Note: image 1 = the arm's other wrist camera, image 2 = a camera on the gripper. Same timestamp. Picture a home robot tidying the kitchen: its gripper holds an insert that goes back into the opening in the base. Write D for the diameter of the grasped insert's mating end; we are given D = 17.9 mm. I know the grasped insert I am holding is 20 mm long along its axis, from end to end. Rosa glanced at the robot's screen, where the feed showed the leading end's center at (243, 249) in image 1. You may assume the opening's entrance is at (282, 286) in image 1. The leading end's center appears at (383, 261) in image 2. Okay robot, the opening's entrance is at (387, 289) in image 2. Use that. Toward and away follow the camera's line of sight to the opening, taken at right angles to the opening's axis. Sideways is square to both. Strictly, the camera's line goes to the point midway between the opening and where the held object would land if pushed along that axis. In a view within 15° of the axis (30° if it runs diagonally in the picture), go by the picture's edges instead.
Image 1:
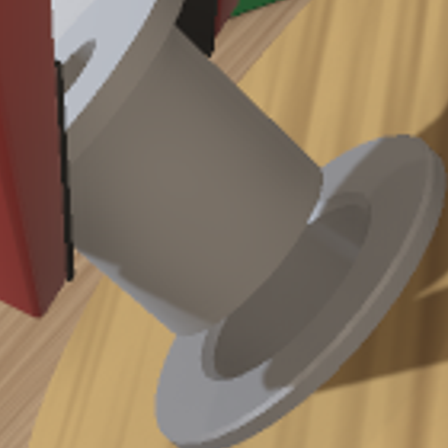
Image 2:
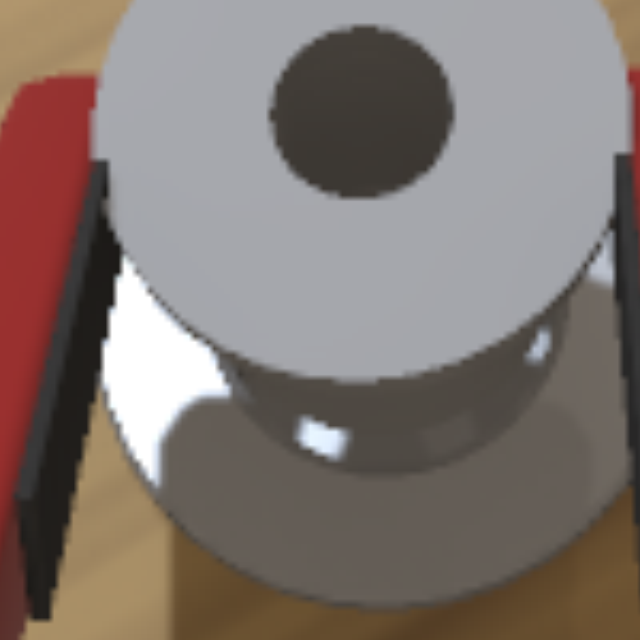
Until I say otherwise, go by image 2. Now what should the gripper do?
It's lined up and straight, so guide it straight in.
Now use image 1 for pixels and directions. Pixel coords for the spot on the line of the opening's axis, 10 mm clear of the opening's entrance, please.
(198, 208)
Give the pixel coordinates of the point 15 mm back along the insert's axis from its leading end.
(110, 128)
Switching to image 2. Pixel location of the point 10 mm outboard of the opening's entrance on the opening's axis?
(378, 225)
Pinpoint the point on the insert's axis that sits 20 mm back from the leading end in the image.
(362, 113)
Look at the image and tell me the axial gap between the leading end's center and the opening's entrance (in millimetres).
4.8 mm
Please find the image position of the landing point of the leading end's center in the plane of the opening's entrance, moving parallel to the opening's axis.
(387, 291)
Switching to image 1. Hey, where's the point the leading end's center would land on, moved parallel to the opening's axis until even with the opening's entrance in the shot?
(283, 285)
